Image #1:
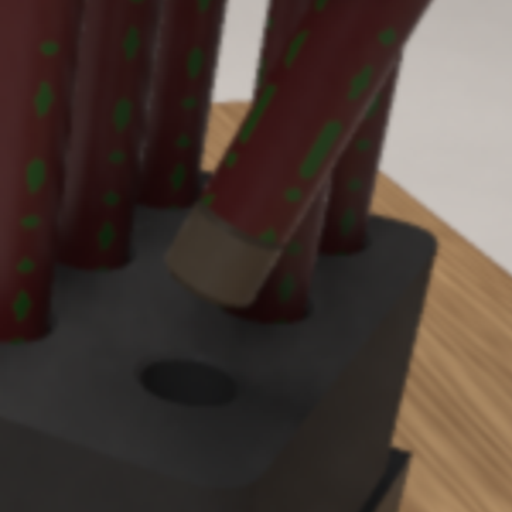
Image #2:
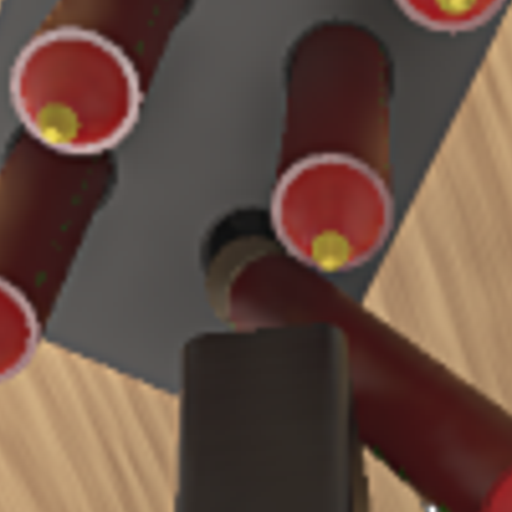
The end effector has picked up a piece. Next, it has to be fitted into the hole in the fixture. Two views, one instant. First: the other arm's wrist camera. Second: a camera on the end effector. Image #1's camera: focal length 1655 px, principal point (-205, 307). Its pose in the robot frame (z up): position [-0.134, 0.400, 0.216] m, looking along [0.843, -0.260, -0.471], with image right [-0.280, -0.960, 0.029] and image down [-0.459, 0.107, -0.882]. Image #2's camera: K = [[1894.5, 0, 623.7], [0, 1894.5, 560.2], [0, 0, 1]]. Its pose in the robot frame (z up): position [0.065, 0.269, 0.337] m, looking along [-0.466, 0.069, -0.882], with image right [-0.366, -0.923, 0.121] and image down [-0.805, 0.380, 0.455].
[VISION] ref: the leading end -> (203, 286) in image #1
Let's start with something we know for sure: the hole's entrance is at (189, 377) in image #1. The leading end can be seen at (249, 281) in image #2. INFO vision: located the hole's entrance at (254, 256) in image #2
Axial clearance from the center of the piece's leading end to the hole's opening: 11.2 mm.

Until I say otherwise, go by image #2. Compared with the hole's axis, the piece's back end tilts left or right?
right

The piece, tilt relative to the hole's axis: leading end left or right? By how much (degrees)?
left, 19 deg

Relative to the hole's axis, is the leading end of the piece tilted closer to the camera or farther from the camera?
farther

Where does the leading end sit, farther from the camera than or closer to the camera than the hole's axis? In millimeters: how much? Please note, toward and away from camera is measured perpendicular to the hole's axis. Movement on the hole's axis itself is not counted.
closer, 0.8 mm
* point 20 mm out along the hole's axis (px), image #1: (216, 216)
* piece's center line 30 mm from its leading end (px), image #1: (346, 41)
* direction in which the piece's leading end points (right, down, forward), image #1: [-0.38, 0.82, 0.42]
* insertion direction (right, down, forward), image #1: [-0.03, 0.88, 0.47]
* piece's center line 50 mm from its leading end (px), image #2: (419, 418)
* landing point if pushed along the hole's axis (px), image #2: (254, 249)
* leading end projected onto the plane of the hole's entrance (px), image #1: (189, 374)
